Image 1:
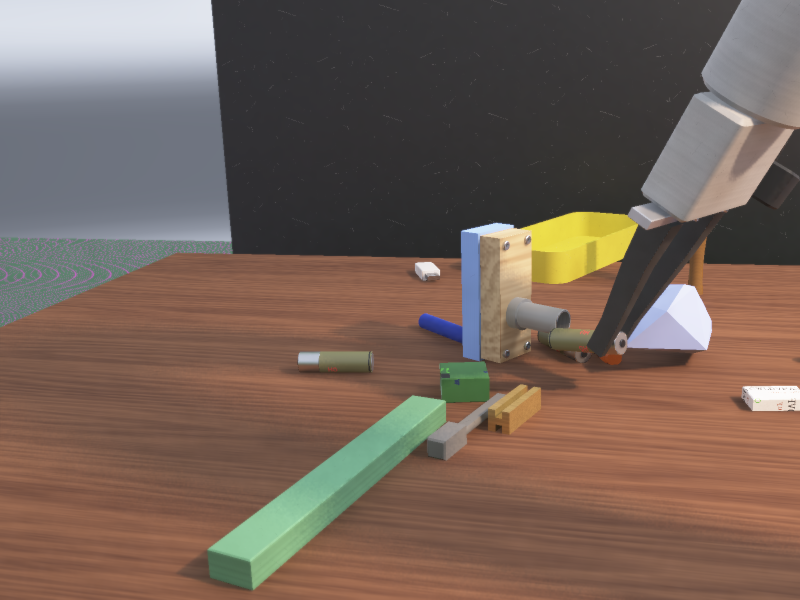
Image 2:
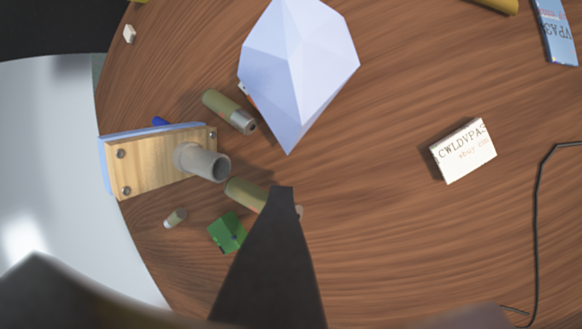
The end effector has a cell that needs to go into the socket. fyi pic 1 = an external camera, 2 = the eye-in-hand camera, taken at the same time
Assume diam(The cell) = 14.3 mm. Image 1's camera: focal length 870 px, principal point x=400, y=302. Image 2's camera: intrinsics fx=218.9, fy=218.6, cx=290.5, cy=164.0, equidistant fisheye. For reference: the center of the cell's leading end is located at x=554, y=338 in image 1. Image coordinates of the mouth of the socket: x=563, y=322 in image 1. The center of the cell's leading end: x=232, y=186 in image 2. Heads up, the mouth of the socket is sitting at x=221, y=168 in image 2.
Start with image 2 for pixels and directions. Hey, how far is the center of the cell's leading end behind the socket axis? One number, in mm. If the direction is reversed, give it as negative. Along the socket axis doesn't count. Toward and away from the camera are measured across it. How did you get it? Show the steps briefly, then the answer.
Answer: Image 2: leading end at x=232, y=186, socket at x=221, y=168
Image 1: leading end at x=554, y=338, socket at x=563, y=322
Let g be the gap along the axis, d the offset away from image 2's camera, and s the offset downward in image 2
s ≈ 7.7 mm
In image 2 it looks 10.1 mm out along the axis: 0.73 g + 0.69 d - 0.03 s = 10.1
In image 1 it looks 11.3 mm across the axis (down is positive): 0.99 d - 0.16 s = 11.3
Solving: g = 2.2 mm, d = 12.7 mm
Final answer: +12.7
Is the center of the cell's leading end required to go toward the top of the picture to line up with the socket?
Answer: Yes
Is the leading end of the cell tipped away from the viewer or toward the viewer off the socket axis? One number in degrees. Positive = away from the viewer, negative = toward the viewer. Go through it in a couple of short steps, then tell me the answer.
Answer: Leading end at x=232, y=186
20 mm back along its center line: x=254, y=197
If it were straight, that would be at x=257, y=195
The difference has a component of 2.2 px toward the viewer
At about 0.93 px/mm, that's 2.2 / 0.93 = 2.4 mm
Its tail end leans asin(2.4 / 20) = 7° that way, so its leading end points away from the viewer
Final answer: +7
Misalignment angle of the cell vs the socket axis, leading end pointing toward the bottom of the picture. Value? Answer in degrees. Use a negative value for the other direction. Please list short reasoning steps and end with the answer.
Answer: Leading end at x=232, y=186
20 mm back along its center line: x=254, y=197
If it were straight, that would be at x=257, y=195
The difference has a component of 2.9 px toward the bottom of the picture
At about 1.7 px/mm, that's 2.9 / 1.7 = 1.7 mm
Its tail end leans asin(1.7 / 20) = 5° that way, so its leading end points toward the top of the picture
Final answer: -5
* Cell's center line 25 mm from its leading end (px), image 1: x=586, y=341
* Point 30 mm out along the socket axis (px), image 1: x=603, y=331
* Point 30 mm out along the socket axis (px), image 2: x=261, y=181
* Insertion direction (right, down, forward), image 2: [-0.87, -0.21, 0.44]
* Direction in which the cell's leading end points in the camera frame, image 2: [-0.79, -0.26, 0.56]
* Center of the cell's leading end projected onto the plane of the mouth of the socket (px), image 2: x=230, y=185
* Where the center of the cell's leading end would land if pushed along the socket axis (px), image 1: x=551, y=338
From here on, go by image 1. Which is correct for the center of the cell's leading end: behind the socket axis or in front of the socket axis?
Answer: In front
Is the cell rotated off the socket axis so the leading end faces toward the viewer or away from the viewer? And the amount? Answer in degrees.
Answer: Away, 4°
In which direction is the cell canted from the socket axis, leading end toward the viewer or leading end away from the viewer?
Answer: Away
